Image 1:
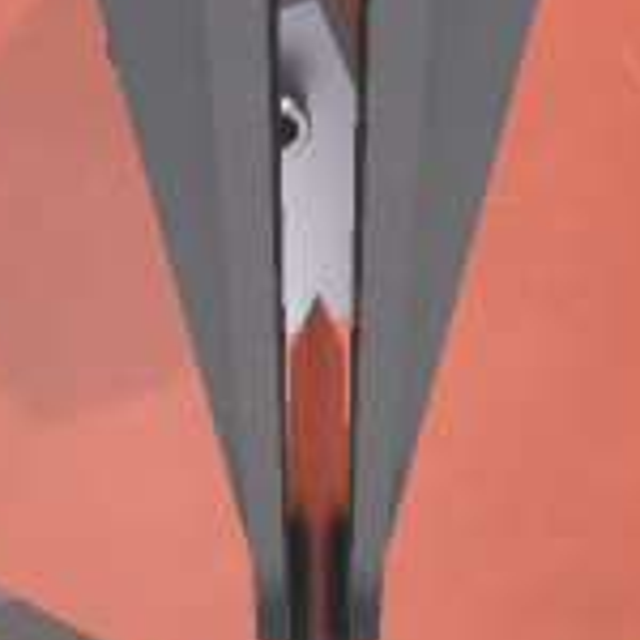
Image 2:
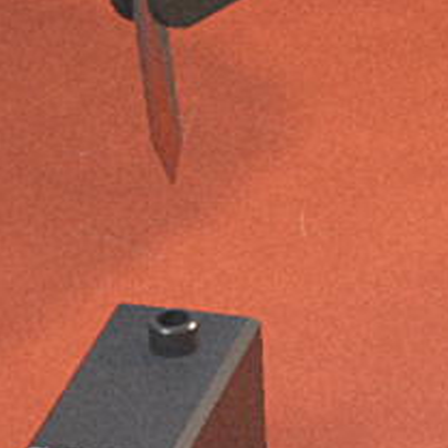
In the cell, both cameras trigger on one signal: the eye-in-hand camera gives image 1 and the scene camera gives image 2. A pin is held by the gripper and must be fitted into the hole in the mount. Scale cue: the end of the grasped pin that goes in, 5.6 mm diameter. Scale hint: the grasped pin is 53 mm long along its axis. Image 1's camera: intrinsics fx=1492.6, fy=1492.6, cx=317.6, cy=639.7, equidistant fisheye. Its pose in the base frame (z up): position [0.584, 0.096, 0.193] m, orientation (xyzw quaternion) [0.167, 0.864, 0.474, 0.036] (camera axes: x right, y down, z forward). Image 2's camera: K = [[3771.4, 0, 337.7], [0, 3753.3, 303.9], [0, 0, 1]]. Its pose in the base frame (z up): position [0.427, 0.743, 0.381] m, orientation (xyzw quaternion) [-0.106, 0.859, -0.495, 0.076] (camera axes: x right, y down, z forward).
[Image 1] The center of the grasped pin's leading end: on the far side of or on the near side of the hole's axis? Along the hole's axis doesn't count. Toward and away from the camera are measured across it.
far side
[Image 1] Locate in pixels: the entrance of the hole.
x=274, y=131
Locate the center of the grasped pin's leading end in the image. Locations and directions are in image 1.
x=318, y=297
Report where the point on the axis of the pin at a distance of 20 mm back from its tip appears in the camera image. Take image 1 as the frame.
x=318, y=440
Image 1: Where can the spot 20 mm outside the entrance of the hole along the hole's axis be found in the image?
x=288, y=241
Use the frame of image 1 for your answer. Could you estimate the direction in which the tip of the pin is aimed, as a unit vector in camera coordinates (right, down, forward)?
[0.00, -0.83, 0.55]
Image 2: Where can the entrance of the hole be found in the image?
x=172, y=318
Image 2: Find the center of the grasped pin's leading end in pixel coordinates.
x=172, y=183
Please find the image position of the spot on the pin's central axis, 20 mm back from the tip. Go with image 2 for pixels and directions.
x=158, y=76
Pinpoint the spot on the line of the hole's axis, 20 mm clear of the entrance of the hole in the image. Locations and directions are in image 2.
x=167, y=218
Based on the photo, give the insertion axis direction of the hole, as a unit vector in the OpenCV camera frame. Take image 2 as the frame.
[0.03, 0.87, 0.50]
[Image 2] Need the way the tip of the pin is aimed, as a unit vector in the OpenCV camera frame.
[0.10, 0.89, 0.45]
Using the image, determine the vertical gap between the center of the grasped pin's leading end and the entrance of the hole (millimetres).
28
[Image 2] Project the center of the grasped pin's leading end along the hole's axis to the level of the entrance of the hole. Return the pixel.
x=180, y=324
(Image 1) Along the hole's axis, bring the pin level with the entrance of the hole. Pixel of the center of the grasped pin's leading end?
x=295, y=137
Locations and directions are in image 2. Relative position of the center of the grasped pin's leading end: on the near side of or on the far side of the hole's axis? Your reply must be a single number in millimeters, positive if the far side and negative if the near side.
-2
